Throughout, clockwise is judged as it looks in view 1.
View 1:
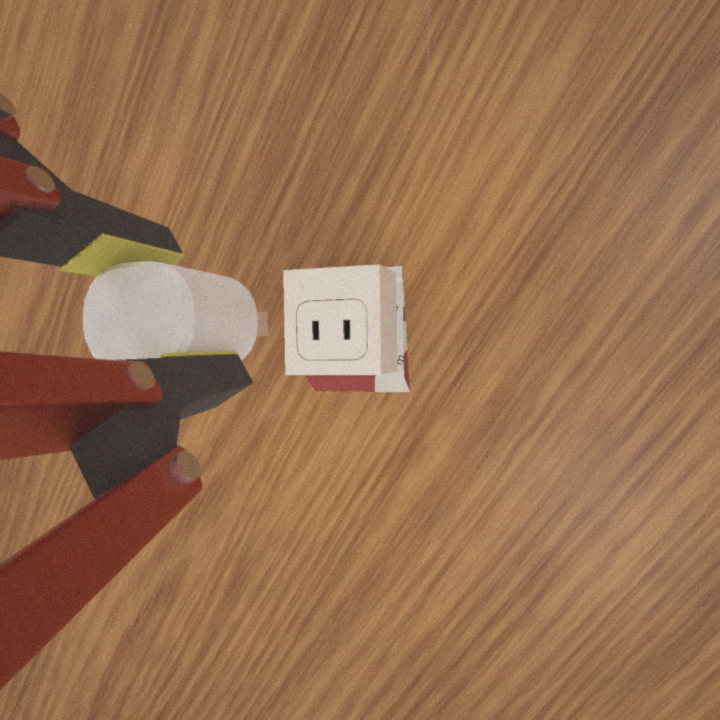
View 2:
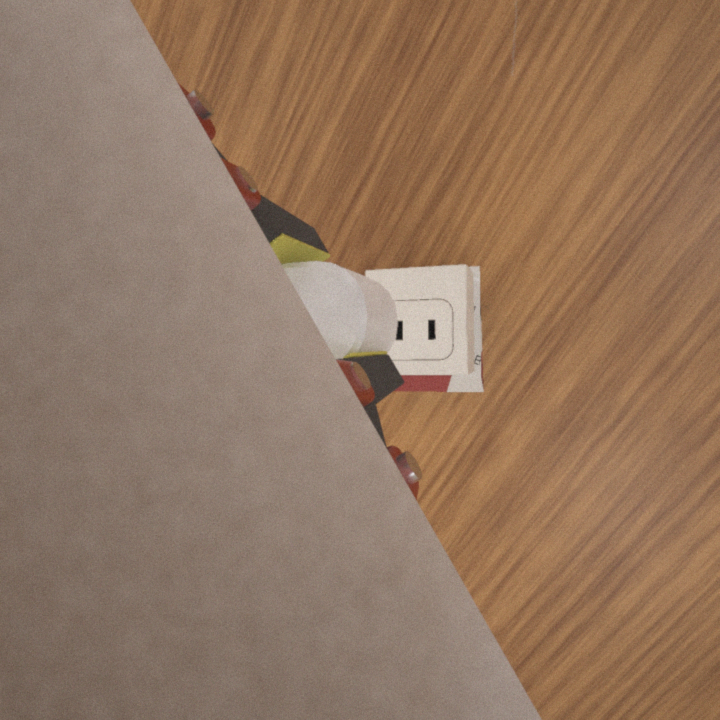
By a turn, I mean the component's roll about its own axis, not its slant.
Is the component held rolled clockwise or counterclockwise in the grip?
Clockwise
